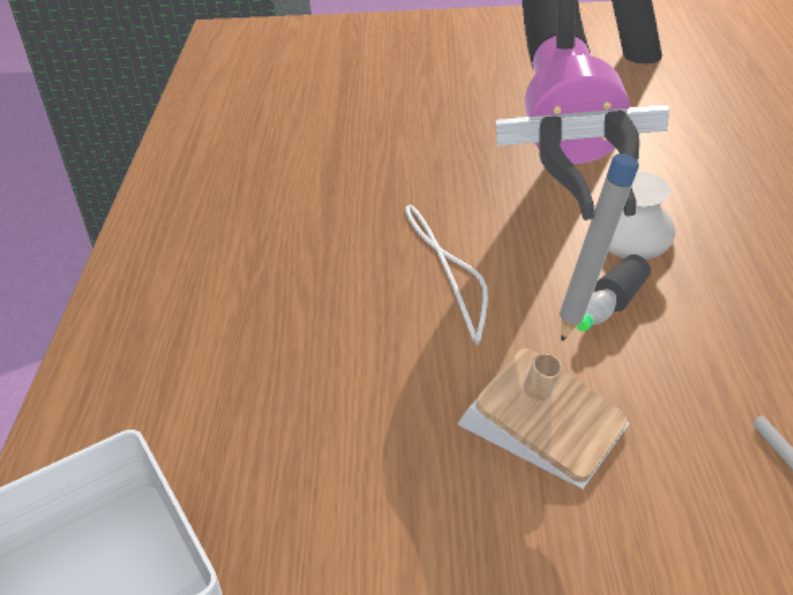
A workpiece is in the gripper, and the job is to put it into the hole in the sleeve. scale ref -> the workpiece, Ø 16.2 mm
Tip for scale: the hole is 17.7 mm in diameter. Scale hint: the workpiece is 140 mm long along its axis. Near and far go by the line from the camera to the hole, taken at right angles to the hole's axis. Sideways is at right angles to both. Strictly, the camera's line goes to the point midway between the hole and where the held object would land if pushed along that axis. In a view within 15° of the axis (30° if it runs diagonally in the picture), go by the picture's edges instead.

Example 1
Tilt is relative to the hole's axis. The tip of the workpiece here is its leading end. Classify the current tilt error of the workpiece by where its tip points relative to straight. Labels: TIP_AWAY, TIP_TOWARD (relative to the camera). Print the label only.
TIP_TOWARD
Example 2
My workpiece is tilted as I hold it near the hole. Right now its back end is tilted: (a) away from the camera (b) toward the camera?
a
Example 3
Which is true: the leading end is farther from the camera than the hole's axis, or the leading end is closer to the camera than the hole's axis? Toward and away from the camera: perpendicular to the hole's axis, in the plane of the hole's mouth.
Farther
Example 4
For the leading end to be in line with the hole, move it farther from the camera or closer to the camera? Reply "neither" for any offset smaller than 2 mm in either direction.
Closer
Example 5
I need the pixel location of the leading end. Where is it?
(562, 340)
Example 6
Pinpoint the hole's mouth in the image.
(547, 365)
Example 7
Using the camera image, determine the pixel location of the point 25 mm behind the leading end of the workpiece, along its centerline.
(572, 311)
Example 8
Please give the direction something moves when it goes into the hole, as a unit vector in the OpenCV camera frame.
[-0.20, 0.70, 0.69]
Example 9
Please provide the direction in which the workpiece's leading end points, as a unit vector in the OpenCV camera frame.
[-0.22, 0.82, 0.52]
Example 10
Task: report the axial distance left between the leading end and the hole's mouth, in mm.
14.3
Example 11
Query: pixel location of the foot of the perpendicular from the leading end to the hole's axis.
(553, 352)
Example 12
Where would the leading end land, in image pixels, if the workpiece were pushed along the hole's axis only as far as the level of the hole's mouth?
(557, 353)
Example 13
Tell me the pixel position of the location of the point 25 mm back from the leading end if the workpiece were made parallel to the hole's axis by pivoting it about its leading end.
(572, 316)
